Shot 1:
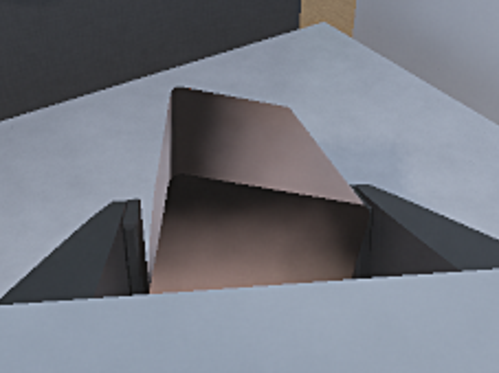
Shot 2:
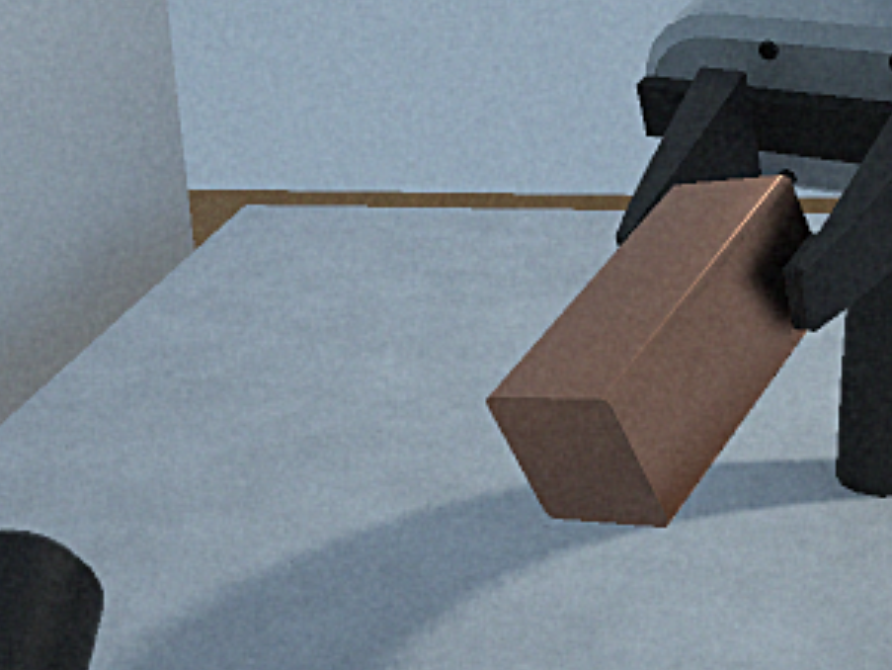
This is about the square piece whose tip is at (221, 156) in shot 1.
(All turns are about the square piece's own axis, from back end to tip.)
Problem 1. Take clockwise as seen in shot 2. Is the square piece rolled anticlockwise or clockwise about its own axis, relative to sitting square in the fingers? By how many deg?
14.0° anticlockwise

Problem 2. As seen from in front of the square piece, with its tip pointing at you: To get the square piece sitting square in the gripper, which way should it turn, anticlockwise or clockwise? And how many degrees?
14.0° clockwise
